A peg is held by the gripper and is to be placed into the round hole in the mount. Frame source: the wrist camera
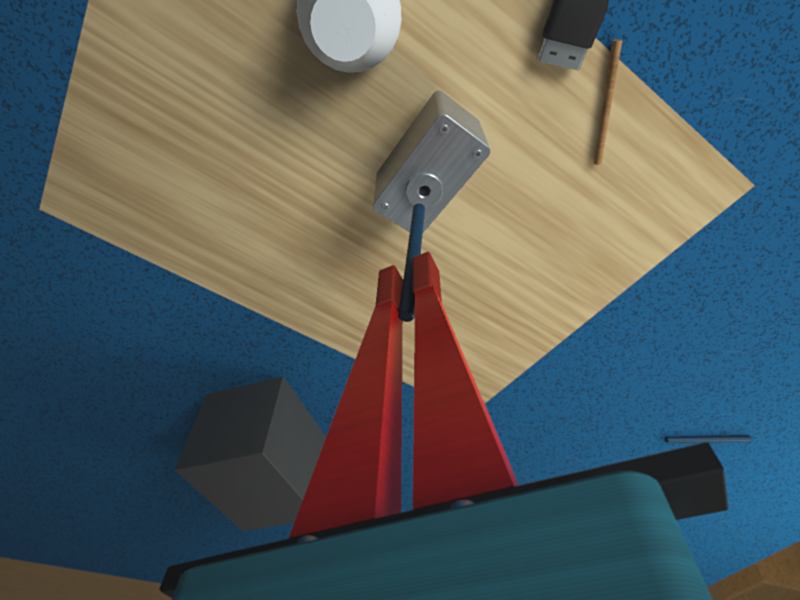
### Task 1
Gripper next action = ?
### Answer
Swing the peg's back end 5° right and 3° toward the camera, pivoting on its leading end. Move the peg 3.0 mm right and 1.4 mm away from the camera. Then slide it straight in.

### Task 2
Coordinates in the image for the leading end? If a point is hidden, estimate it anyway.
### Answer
(419, 208)

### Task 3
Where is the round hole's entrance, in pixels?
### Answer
(424, 191)

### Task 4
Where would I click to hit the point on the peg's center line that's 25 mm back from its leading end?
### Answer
(415, 239)

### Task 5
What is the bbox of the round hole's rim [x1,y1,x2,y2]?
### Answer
[418, 186, 430, 197]

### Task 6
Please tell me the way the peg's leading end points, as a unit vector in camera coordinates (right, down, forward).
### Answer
[0.10, -0.66, 0.74]

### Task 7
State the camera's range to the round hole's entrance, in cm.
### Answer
24.2 cm

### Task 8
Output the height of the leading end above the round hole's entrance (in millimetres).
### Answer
19.7

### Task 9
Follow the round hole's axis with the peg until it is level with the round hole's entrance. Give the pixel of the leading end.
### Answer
(418, 189)
